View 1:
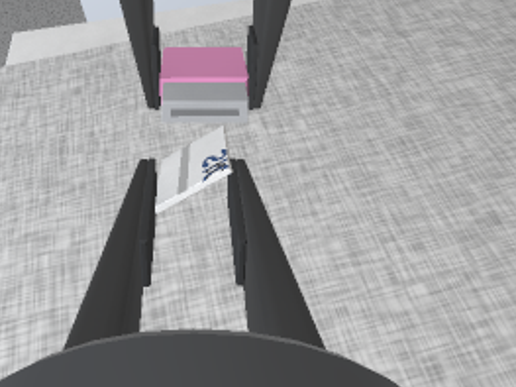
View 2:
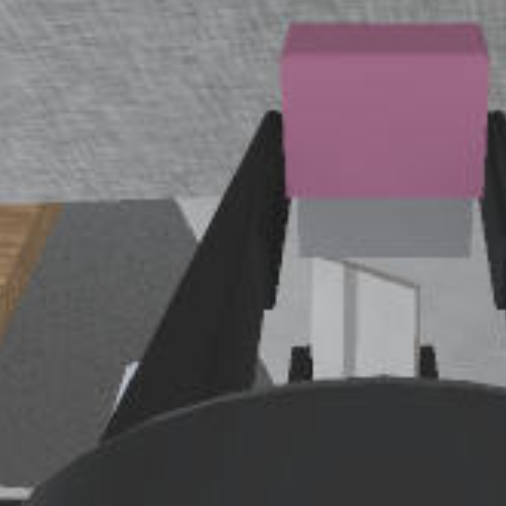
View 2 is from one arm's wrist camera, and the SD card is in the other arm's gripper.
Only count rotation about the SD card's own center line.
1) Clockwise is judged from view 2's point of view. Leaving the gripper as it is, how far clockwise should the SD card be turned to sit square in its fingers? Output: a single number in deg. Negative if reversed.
-30
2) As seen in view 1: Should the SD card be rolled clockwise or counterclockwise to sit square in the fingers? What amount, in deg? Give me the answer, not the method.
Clockwise, 30 degrees
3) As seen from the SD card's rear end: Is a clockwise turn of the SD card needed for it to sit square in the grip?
Yes
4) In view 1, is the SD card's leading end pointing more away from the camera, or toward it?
Away
